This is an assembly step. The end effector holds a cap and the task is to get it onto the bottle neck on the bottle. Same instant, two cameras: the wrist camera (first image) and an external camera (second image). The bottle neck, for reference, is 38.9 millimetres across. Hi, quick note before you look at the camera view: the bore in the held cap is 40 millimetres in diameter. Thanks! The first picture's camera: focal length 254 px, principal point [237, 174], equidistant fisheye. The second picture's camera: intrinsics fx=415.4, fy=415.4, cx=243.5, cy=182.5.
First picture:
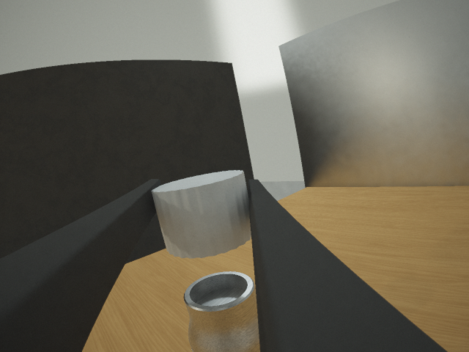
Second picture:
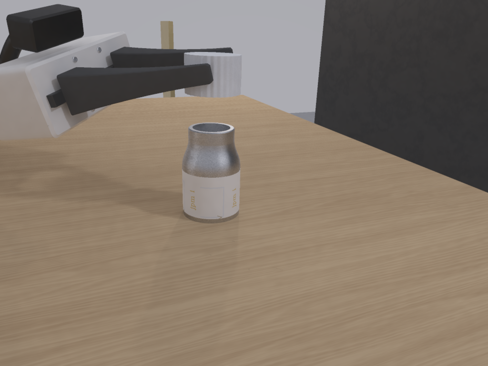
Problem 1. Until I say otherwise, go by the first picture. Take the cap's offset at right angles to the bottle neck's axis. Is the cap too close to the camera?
No.
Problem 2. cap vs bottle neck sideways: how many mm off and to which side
2.3 mm, right
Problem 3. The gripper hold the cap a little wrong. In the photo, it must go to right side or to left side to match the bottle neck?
Left side
